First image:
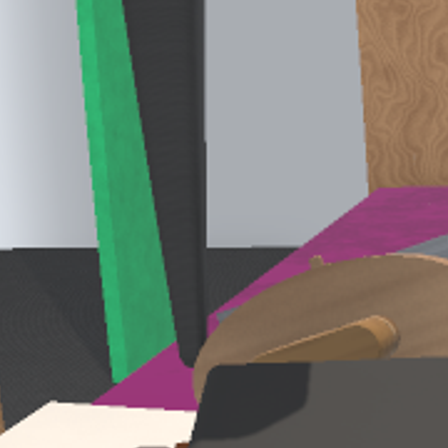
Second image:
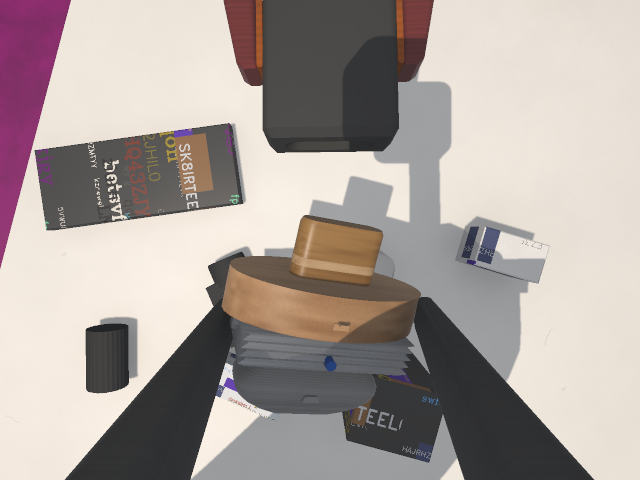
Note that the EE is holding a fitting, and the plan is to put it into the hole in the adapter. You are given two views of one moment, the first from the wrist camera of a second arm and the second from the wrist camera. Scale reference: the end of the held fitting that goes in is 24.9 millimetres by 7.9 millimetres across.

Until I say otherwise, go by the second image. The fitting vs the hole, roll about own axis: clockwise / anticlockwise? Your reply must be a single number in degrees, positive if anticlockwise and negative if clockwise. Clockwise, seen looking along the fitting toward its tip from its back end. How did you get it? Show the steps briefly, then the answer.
Across its tip, its midline runs from (304, 216) to (380, 230)
Matched to the hole, that would run from (303, 214) to (384, 233)
So it's rolled about 19° clockwise
Final answer: -19

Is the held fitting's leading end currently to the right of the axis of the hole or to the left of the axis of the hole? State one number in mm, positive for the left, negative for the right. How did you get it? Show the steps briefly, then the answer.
Tip at (343, 223), hole at (330, 145)
Gap along the axis ≈ 22.3 mm
Pushed straight in, it lands at (342, 145)
Its miss has a component of 12.6 px to the right
Scale that way ≈ 3.52 px/mm
Offset = 12.6 / 3.52 = 3.6 mm
Final answer: -3.6

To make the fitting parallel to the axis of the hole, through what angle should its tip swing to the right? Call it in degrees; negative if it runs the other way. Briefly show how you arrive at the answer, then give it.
Tip at (343, 223)
50 mm back along its center line: (304, 381)
If it were straight, that would be at (346, 406)
The difference has a component of 42.8 px to the left
At about 3.47 px/mm, that's 42.8 / 3.47 = 12.3 mm
Its back end leans asin(12.3 / 50) = 14° that way, so its tip points to the right
Final answer: -14

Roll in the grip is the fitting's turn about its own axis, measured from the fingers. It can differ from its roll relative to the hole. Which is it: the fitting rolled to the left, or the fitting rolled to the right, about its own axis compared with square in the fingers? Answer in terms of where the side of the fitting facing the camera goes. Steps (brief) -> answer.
Across its tip, its midline runs from (304, 216) to (380, 230)
Square in the fingers, that would run from (303, 214) to (384, 232)
So it's rolled about 17° to the right
Final answer: Right

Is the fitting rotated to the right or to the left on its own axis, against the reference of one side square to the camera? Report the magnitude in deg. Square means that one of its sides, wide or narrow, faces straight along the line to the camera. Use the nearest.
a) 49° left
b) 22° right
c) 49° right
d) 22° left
b

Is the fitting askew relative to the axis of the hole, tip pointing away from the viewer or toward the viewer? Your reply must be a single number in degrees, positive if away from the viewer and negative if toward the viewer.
-15

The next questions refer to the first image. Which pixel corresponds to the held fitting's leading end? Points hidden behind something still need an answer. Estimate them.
(312, 362)

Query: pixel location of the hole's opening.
(334, 419)

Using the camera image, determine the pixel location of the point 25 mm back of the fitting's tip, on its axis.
(346, 346)

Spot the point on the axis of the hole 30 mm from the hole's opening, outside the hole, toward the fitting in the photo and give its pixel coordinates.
(333, 344)

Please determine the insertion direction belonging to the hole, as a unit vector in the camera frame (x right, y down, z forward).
[-0.07, 0.25, -0.97]

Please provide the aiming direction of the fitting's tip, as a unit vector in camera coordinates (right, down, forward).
[-0.31, -0.01, -0.95]

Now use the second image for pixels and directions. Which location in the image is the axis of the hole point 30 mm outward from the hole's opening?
(331, 251)

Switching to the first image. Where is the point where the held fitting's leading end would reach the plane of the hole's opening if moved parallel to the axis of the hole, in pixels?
(310, 420)
